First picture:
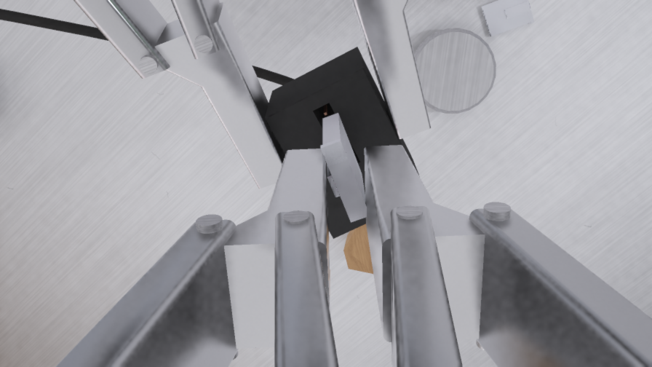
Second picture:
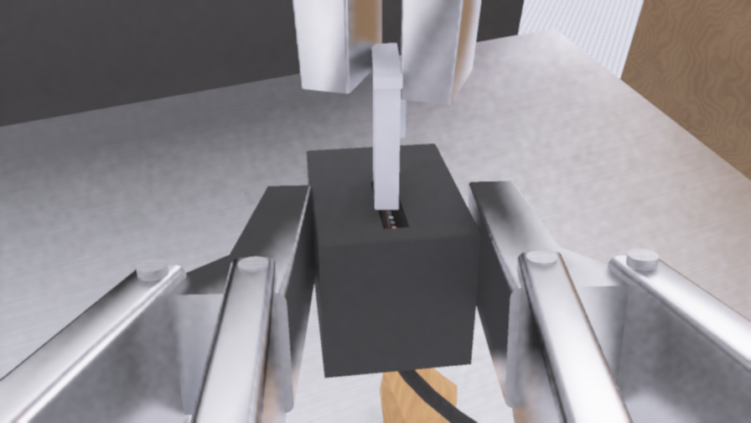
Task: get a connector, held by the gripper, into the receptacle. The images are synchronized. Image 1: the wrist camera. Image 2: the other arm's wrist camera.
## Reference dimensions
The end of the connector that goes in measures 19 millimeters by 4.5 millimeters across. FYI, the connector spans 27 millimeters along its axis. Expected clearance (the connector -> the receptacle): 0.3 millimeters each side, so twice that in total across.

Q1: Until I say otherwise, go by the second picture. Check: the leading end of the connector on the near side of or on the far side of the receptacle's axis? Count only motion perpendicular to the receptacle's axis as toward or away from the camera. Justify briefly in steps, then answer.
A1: The second picture: leading end at (384, 187), receptacle at (388, 203)
The first picture: leading end at (342, 146), receptacle at (337, 136)
Let g be the gap along the axis, d the offset away from the second picture's camera, and s the offset to the right in the second picture
s ≈ -0.8 mm
In the second picture it looks 3.2 mm out along the axis: 0.88 g + 0.48 d = 3.2
In the first picture it looks 2.7 mm out along the axis: 0.31 g + 0.92 d + 0.24 s = 2.7
Solving: g = 2.4 mm, d = 2.4 mm
So: Far side
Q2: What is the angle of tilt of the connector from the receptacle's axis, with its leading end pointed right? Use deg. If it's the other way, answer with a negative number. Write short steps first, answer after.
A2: Leading end at (384, 187)
20 mm back along its center line: (385, 93)
If it were straight, that would be at (385, 93)
The difference has a component of 0.2 px right
At about 5.29 px/mm, that's 0.2 / 5.29 = 0.0 mm
Its rear end leans asin(0.0 / 20) = 0° that way
So: 0
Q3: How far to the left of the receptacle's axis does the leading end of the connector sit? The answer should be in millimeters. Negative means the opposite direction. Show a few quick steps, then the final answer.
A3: Leading end at (384, 187), receptacle at (388, 203)
Gap along the axis ≈ 2.4 mm
Pushed straight in, it lands at (384, 198)
Its miss has a component of 4.0 px left
Scale that way ≈ 4.92 px/mm
Offset = 4.0 / 4.92 = 0.8 mm
So: 0.8
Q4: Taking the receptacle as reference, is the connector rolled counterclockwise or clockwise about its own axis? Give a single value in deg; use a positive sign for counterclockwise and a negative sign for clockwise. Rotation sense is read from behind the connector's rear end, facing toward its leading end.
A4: -6
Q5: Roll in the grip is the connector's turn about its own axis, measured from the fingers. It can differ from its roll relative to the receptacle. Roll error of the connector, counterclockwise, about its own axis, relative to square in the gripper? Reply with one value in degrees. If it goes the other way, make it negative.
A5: 18
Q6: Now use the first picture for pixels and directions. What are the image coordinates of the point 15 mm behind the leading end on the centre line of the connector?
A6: (344, 165)
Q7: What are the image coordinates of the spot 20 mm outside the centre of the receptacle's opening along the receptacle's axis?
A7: (338, 161)
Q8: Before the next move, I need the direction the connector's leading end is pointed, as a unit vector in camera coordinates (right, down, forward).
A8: [0.00, -0.38, 0.92]
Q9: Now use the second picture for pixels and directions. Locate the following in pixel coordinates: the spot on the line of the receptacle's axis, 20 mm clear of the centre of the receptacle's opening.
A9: (389, 110)
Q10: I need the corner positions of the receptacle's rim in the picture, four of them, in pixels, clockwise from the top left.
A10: (370, 182), (393, 180), (409, 227), (383, 229)
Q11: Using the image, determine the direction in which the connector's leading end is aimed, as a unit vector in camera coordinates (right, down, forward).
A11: [0.00, 0.87, 0.49]
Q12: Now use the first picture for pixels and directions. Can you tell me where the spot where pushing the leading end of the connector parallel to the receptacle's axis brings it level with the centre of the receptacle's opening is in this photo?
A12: (342, 143)
